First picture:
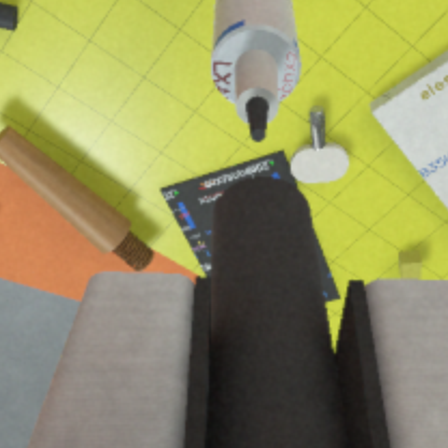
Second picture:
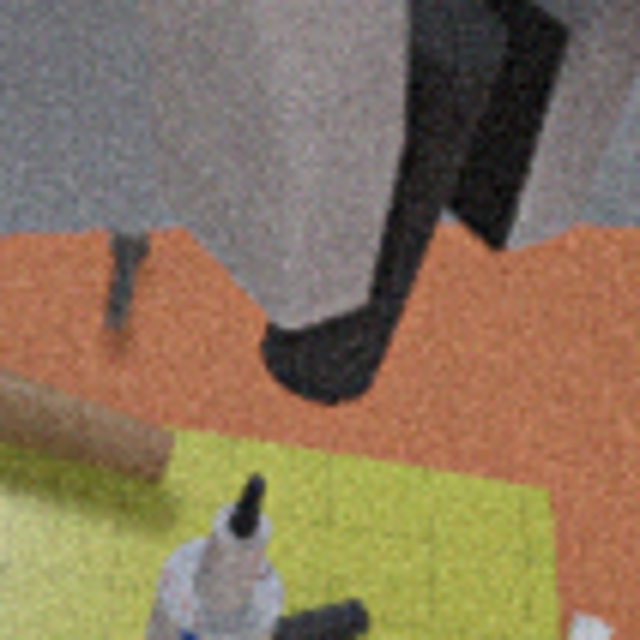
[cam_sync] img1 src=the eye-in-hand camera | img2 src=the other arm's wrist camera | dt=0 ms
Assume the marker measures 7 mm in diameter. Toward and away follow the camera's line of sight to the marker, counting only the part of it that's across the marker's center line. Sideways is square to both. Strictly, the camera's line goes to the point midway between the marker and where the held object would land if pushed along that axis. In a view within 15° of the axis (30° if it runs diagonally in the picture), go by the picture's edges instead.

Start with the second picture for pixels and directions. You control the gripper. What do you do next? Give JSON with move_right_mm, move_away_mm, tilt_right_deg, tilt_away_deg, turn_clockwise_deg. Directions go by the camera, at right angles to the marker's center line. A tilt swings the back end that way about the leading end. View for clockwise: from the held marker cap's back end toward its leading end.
{"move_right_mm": -2.1, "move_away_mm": 1.6, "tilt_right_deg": -1, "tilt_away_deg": 2, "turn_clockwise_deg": 0}
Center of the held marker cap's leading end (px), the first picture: (261, 217)
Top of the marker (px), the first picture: (258, 135)
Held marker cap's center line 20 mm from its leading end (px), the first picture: (270, 341)
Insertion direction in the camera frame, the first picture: [0.00, -0.65, 0.76]
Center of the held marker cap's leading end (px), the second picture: (319, 359)
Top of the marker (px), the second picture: (256, 481)
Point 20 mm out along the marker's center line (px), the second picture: (296, 357)
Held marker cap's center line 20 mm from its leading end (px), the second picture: (370, 213)
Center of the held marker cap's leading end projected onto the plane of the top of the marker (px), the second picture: (271, 499)
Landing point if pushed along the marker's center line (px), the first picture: (257, 118)
